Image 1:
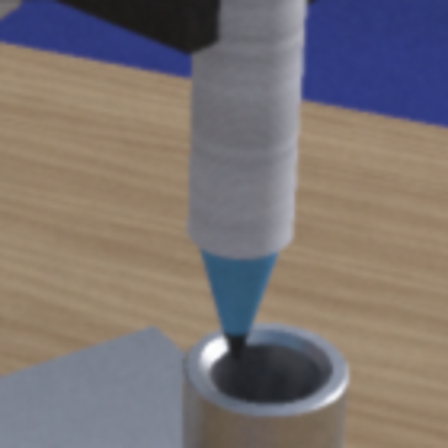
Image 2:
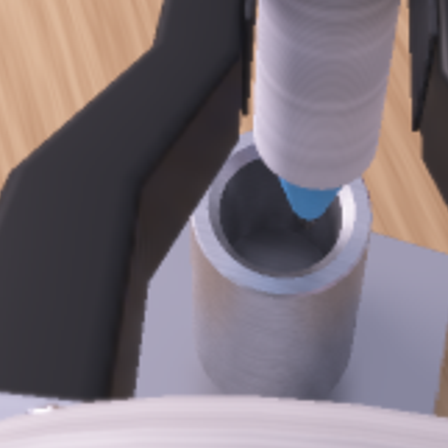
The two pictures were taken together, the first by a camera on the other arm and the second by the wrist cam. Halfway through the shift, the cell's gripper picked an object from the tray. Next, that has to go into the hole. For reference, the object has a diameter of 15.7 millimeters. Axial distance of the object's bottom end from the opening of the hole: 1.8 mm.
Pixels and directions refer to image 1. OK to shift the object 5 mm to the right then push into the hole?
Yes. It's already straight, so go ahead.
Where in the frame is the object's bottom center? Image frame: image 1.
(235, 356)
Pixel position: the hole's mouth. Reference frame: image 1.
(265, 366)
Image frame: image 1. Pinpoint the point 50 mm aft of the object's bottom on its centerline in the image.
(246, 71)
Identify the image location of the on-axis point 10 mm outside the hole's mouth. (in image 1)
(268, 312)
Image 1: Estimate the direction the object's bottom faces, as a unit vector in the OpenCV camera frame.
[0.03, 0.85, 0.53]
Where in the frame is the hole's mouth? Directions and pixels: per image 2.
(281, 206)
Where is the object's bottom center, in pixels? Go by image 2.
(306, 224)
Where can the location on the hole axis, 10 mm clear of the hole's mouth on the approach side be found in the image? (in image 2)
(283, 168)
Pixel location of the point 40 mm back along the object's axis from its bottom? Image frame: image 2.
(323, 51)
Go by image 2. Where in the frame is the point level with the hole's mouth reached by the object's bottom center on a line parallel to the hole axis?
(305, 231)
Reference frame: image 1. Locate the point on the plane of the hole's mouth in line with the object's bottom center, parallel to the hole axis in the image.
(234, 366)
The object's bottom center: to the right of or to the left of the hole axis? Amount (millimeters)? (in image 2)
right, 4 mm
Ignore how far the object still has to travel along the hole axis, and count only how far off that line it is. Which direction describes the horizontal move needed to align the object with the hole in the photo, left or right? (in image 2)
Left
